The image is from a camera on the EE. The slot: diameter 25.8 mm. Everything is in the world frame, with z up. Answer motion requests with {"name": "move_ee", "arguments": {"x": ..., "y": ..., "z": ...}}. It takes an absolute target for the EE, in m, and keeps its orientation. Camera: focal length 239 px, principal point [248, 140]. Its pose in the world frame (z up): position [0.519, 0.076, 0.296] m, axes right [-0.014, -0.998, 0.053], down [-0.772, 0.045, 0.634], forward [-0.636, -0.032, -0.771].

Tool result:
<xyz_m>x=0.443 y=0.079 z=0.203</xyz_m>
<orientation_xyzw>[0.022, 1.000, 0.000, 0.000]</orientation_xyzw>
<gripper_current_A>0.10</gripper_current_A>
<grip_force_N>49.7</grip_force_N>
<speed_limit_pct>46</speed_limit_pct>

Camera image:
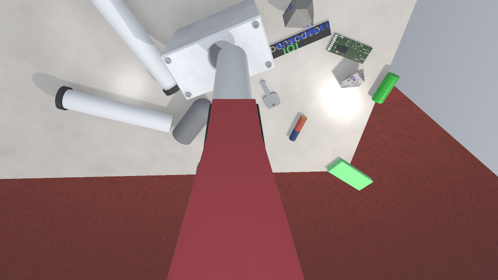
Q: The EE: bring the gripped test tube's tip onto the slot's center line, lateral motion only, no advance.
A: {"name": "move_ee", "arguments": {"x": 0.442, "y": 0.088, "z": 0.203}}
